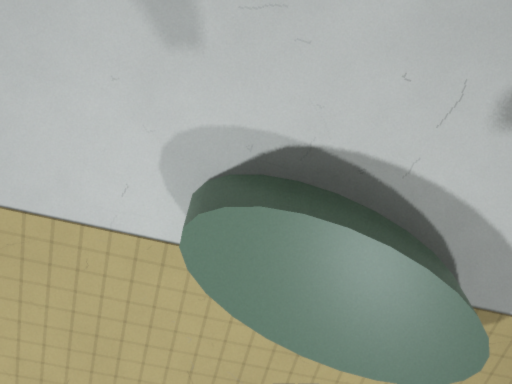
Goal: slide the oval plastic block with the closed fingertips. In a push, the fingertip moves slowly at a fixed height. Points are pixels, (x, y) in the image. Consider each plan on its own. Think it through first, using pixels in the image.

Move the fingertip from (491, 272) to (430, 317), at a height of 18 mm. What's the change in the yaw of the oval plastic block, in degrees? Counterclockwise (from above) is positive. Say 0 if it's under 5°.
Center of mass: (338, 283)
Looking along the push, its line passes 49 mm left of the center of mass.
Pushing on the left turns it clockwise.
Answer: -16

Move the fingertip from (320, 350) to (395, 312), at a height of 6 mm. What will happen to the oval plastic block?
Center of mass: (338, 283)
Looking along the push, its line passes 42 mm right of the center of mass.
Pushing on the right turns it counterclockwise.
Answer: It slides, and turns counterclockwise by about 25° (seen from above).

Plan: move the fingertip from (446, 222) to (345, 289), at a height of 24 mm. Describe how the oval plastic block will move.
Center of mass: (338, 283)
The line of the push goes through the center of mass.
That leaves almost no lever to turn it.
Answer: It slides along with almost no turn.
